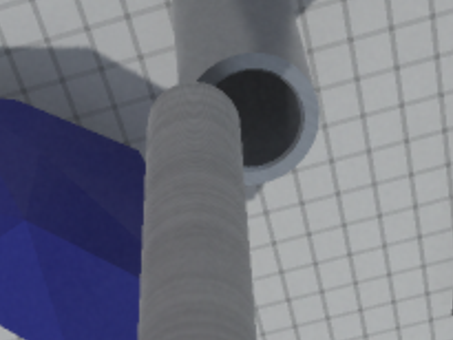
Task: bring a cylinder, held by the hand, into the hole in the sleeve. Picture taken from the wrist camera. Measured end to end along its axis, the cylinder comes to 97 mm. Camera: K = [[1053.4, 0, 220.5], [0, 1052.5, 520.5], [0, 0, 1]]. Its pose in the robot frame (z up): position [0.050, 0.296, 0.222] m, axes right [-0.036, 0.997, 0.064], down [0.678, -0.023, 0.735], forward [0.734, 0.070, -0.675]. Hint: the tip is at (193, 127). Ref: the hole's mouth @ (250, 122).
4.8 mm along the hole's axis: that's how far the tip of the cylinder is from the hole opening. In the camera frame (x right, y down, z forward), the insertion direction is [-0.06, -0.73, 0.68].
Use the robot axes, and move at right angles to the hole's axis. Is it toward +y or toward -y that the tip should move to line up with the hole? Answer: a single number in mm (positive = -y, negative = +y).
-10.0
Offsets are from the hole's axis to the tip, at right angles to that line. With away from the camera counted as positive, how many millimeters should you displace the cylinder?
3.1 mm
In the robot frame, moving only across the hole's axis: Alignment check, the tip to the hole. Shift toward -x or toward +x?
+x
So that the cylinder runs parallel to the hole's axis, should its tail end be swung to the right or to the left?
Right
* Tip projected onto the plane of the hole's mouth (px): (192, 113)
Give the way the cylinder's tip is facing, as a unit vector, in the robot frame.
[0.00, 0.04, -1.00]
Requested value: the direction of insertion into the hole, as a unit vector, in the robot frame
[0.00, 0.00, -1.00]
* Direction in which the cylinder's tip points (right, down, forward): [-0.03, -0.74, 0.68]
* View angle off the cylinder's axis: 27 degrees
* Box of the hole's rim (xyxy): [200, 72, 301, 168]
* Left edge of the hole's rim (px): (200, 129)
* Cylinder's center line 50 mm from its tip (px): (196, 305)
